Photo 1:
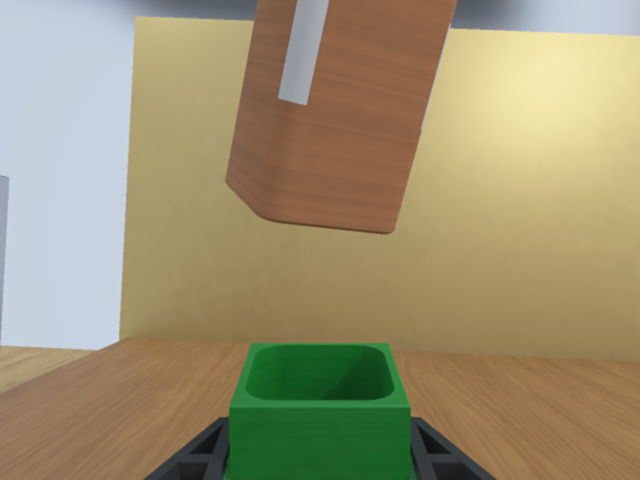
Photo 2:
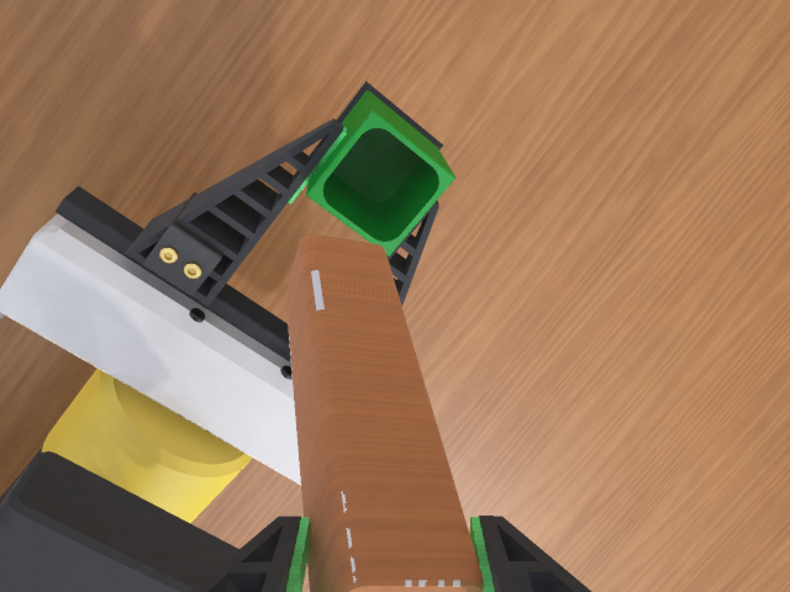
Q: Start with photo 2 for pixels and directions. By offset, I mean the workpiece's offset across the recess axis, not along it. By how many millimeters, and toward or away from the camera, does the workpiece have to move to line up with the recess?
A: 11.7 mm toward the camera.
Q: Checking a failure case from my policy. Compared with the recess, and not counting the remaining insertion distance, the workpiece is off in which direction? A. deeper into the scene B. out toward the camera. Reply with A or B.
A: A
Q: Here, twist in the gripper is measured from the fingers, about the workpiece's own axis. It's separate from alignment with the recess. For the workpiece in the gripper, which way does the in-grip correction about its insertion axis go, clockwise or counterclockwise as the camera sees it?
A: counterclockwise
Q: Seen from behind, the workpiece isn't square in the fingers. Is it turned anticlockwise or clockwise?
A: clockwise
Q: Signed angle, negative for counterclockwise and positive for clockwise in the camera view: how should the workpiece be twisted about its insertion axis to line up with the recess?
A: 24°
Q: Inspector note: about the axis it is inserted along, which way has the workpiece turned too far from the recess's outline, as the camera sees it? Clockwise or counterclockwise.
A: counterclockwise
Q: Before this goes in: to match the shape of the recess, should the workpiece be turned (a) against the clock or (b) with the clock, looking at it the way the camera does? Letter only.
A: b
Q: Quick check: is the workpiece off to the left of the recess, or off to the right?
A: It's off to the left.
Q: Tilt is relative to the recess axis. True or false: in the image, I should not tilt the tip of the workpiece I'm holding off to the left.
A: True
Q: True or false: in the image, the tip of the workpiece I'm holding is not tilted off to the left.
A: False
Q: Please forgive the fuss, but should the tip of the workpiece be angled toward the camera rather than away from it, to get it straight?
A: No
